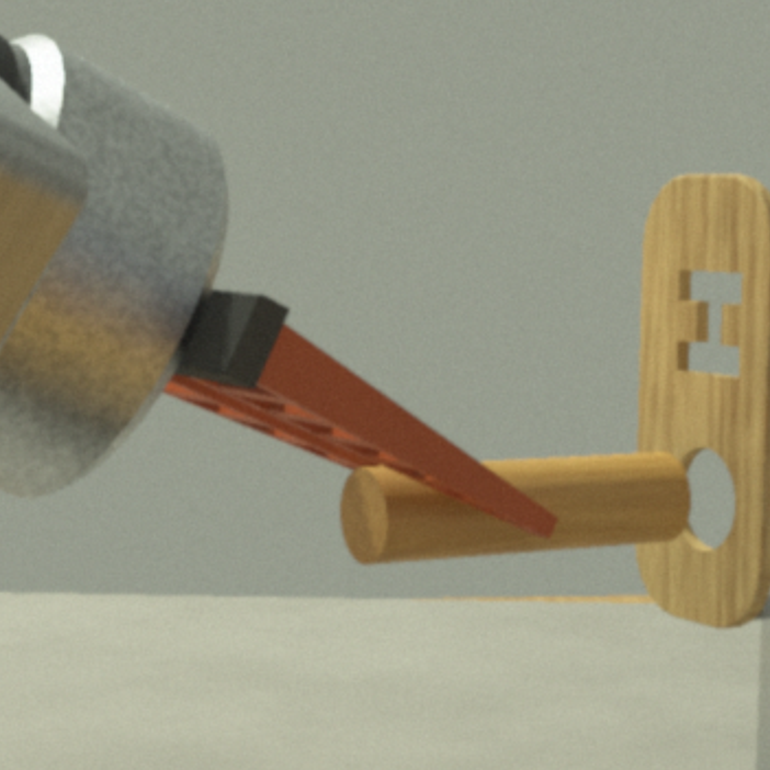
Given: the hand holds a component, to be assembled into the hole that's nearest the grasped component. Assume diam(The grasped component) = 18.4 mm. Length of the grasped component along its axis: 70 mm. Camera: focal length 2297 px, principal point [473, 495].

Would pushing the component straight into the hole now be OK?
Yes. It's lined up and straight, so slide it straight in.
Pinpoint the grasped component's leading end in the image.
[664, 497]
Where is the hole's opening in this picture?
[703, 499]
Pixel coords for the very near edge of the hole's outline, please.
[734, 497]
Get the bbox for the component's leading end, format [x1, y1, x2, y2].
[637, 452, 691, 541]
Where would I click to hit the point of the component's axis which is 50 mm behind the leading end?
[453, 510]
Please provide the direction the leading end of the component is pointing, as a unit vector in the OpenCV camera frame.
[0.85, -0.05, 0.52]
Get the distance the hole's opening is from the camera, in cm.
47.6 cm
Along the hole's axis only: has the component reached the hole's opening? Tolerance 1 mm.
no
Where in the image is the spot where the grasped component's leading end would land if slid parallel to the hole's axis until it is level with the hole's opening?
[702, 494]
